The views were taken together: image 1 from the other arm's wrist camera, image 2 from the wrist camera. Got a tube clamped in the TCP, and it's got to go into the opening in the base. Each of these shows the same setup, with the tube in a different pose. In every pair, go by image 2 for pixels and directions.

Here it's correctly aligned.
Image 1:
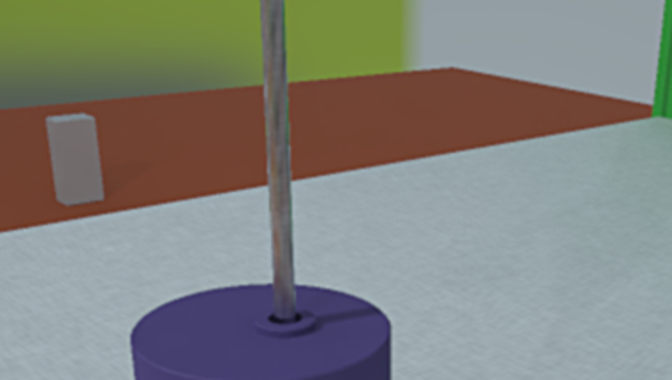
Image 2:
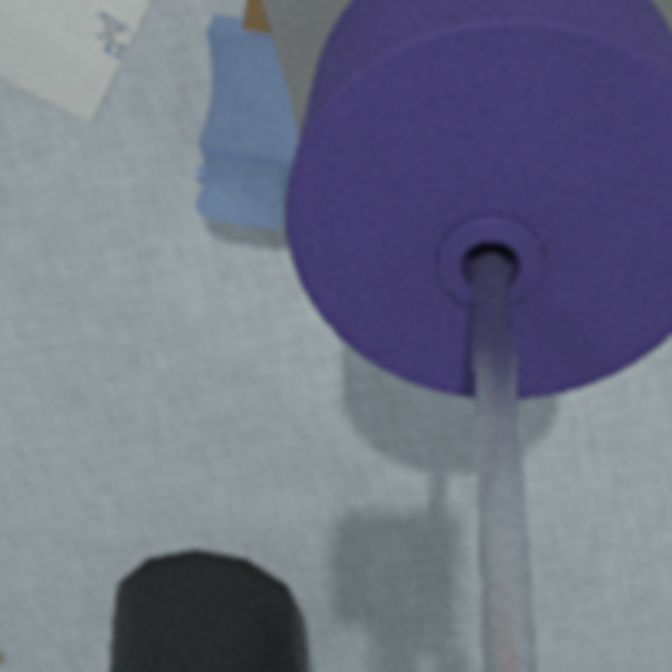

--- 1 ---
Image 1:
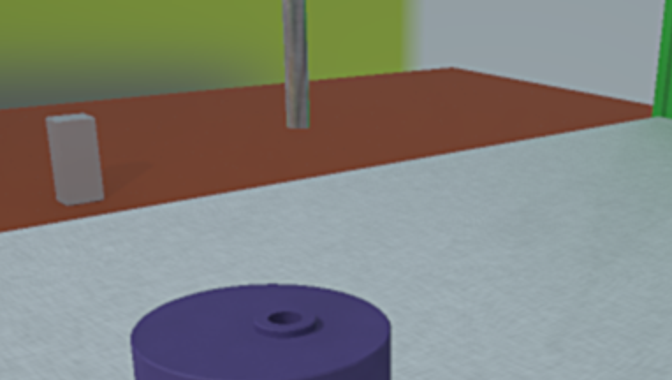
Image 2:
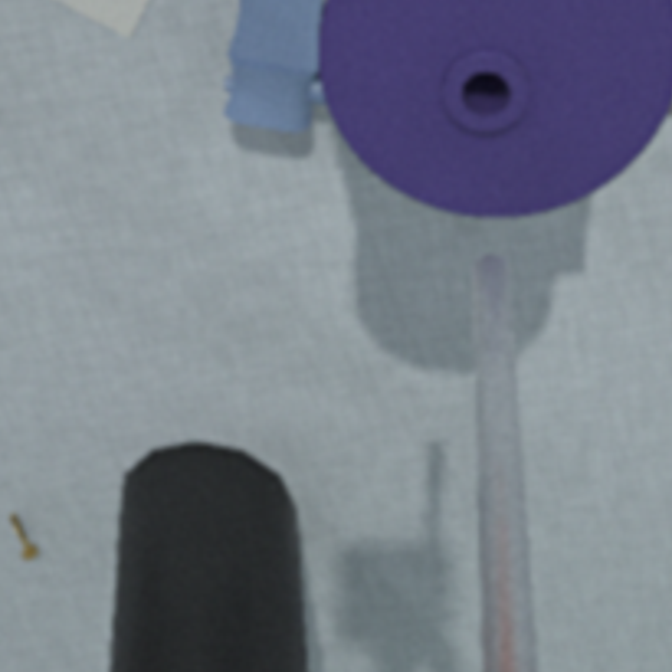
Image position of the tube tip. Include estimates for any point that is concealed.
(490, 269)
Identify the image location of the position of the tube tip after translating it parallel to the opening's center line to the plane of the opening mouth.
(483, 120)

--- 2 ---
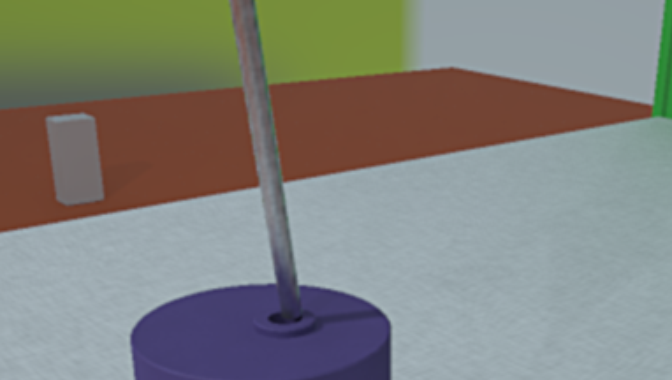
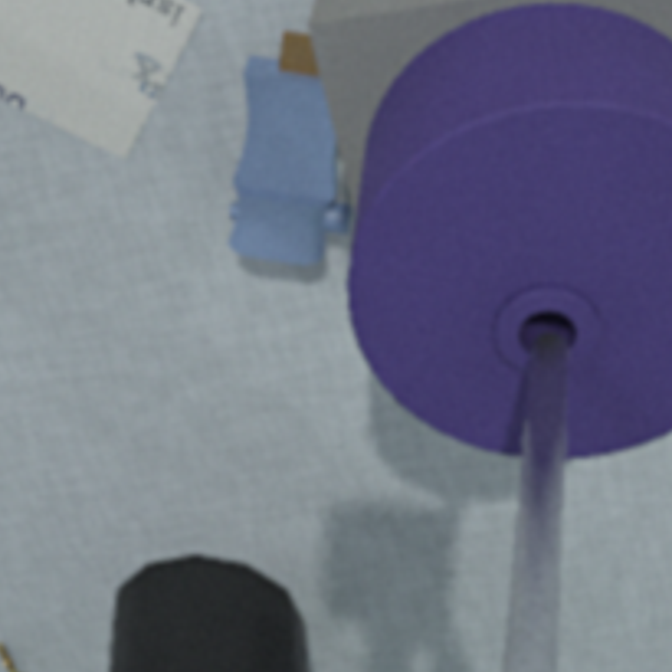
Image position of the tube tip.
(550, 348)
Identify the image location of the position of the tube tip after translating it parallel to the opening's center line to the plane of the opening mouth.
(549, 345)

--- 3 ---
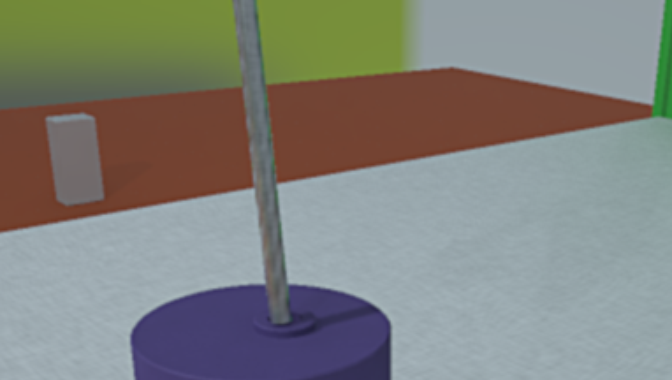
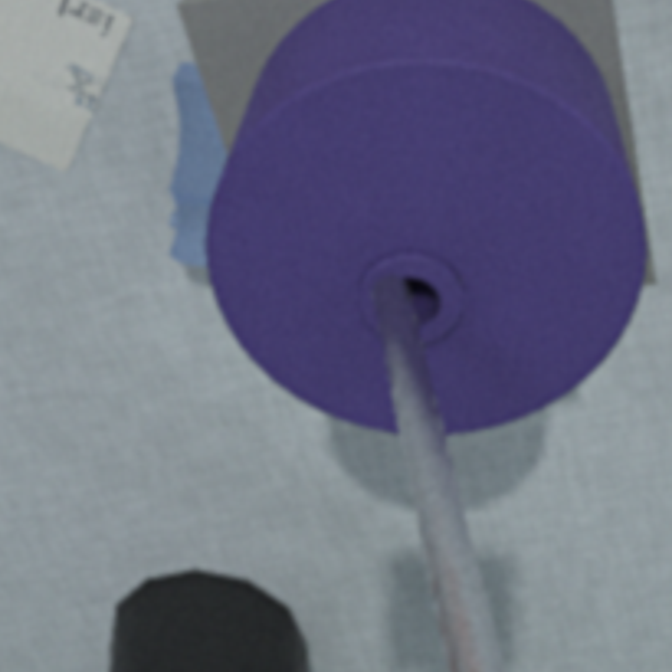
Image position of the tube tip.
(390, 291)
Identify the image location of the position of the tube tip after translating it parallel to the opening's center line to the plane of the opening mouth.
(390, 288)
